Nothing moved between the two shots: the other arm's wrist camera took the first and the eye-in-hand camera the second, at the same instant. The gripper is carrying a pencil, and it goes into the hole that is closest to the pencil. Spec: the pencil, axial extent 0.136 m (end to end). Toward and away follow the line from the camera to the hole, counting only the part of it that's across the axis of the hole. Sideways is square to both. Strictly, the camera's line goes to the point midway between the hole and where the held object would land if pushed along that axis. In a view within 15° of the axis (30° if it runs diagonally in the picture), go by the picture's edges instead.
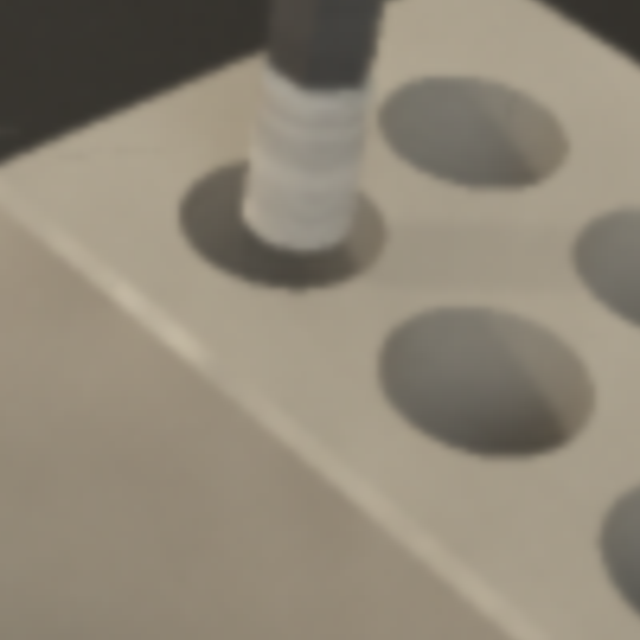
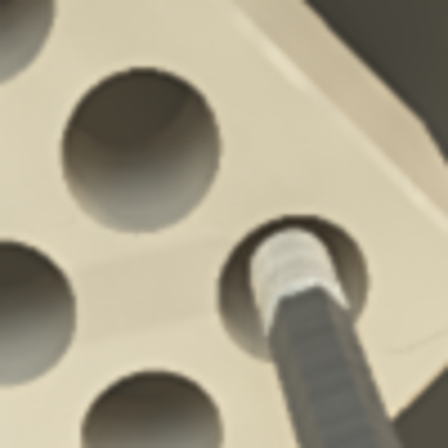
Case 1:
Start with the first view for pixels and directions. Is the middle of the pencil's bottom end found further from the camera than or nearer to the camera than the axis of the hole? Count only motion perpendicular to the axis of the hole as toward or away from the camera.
nearer

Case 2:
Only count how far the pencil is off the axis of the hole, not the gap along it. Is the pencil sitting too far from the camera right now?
No

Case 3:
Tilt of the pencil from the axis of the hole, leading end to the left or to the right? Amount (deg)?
0°

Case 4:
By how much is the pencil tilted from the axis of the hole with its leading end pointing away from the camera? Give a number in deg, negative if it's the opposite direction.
0

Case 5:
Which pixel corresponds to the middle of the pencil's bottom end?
(295, 226)

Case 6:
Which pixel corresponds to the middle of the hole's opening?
(282, 222)

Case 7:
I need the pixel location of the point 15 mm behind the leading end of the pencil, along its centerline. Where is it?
(322, 44)

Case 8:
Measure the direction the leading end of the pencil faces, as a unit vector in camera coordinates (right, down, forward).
[-0.04, 0.66, 0.75]

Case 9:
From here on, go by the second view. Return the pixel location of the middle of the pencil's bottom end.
(288, 266)

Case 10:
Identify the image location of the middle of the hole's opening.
(292, 291)

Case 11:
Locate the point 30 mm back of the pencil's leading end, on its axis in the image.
(334, 406)

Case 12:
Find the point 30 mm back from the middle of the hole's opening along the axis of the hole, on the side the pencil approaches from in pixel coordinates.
(340, 431)

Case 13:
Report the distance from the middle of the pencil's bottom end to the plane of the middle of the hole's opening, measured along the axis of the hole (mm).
2.4 mm

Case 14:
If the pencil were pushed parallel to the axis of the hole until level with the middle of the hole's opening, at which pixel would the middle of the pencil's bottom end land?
(285, 257)

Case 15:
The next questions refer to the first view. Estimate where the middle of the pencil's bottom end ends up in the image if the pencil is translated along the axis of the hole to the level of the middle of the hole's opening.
(291, 253)
